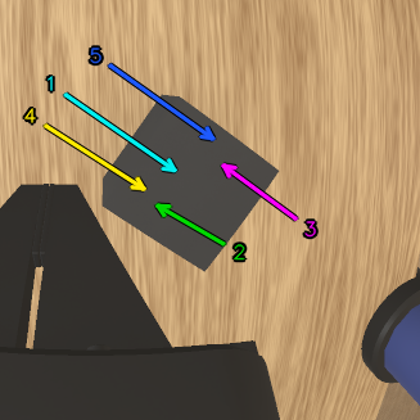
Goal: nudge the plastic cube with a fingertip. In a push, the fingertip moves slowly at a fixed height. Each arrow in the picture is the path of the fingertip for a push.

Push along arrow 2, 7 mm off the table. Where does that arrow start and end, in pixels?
From [223, 243] to [157, 205]

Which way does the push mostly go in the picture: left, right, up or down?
left

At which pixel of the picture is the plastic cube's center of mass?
[182, 175]

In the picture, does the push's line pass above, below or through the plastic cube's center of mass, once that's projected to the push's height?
Below it

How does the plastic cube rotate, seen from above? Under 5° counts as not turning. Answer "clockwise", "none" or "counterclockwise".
clockwise
